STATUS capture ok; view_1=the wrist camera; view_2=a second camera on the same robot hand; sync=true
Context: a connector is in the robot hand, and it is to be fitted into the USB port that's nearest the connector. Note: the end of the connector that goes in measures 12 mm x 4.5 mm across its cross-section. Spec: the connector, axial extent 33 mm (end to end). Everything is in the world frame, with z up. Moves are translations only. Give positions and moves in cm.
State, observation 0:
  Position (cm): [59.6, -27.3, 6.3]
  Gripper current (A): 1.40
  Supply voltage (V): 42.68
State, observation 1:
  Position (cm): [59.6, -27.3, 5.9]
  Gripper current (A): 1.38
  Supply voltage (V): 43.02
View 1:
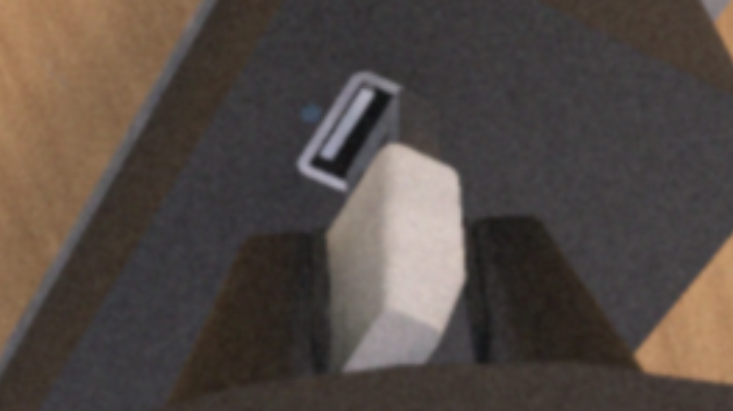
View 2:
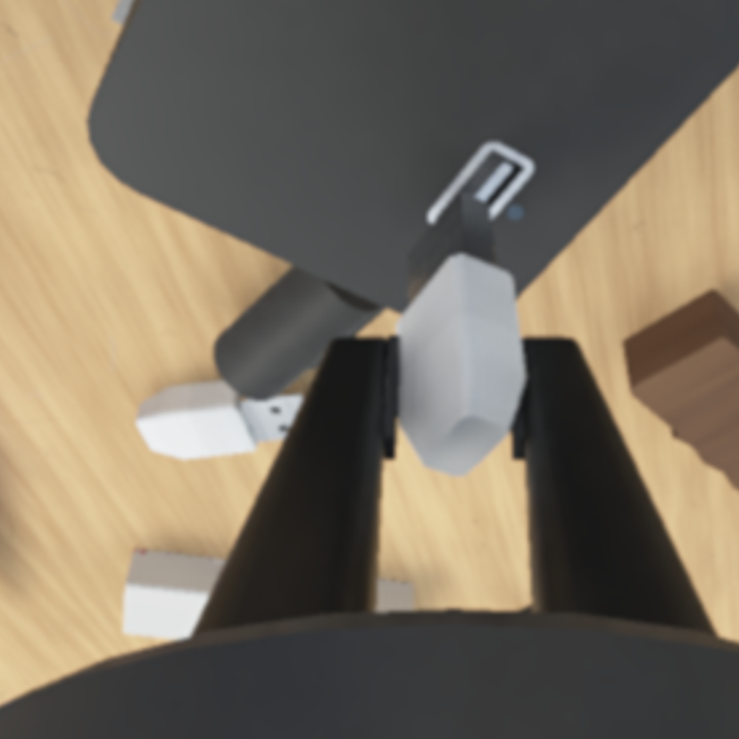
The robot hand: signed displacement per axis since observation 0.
[0.0, 0.0, -0.4]

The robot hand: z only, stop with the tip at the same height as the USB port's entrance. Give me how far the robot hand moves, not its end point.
[0.0, 0.0, -0.5]
